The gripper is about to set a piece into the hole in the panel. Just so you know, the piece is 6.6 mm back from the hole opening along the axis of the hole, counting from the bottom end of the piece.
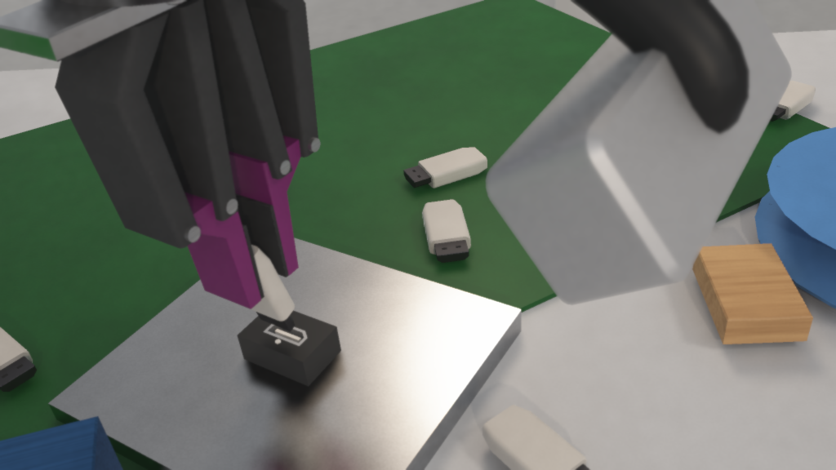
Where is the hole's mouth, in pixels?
[287, 332]

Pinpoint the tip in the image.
[279, 321]

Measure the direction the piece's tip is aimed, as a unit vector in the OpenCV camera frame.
[0.21, 0.65, 0.73]

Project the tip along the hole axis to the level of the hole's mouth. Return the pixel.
[282, 334]

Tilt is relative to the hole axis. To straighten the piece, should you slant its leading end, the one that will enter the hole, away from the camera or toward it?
toward

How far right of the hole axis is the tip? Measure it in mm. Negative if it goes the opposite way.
-2

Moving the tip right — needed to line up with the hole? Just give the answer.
Yes

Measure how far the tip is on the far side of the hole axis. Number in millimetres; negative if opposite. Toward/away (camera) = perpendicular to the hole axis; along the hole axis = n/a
0

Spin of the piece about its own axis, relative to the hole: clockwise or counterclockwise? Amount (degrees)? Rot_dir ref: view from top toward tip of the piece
Clockwise, 1.1°
